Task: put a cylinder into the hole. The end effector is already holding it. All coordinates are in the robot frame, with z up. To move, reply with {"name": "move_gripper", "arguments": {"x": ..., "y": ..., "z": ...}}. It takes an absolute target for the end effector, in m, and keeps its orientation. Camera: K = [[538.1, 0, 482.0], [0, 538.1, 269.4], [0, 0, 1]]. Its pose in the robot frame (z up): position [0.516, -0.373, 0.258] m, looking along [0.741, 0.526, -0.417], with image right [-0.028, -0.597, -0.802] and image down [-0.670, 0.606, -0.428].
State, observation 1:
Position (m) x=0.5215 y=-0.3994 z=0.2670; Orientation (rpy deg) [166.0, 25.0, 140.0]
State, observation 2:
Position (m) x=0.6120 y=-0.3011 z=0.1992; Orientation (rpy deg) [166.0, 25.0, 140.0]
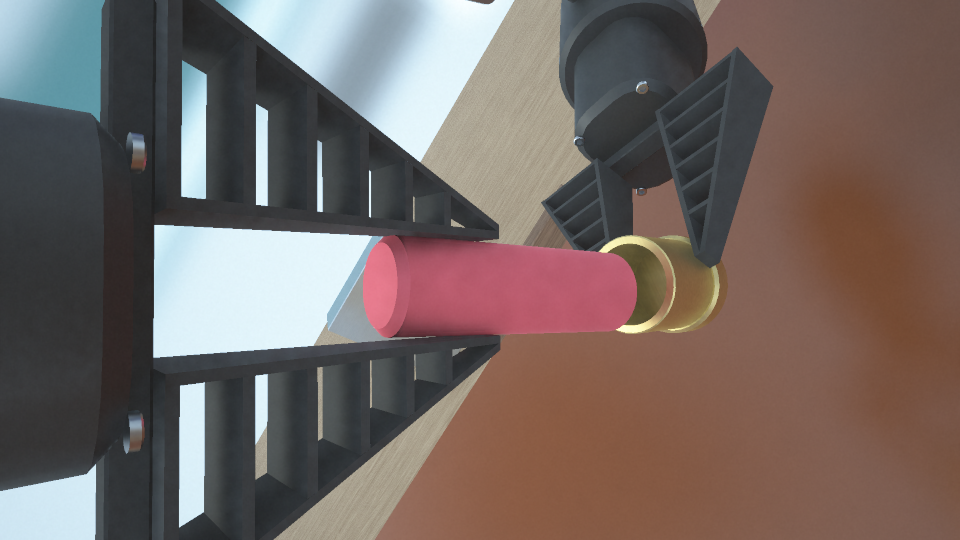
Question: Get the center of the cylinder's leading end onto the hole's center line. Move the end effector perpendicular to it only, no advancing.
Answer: {"name": "move_gripper", "arguments": {"x": 0.6128, "y": -0.3035, "z": 0.1998}}
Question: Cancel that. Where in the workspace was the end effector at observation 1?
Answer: x=0.5215 y=-0.3994 z=0.2670
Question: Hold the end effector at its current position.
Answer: {"name": "move_gripper", "arguments": {"x": 0.6120, "y": -0.3011, "z": 0.1992}}
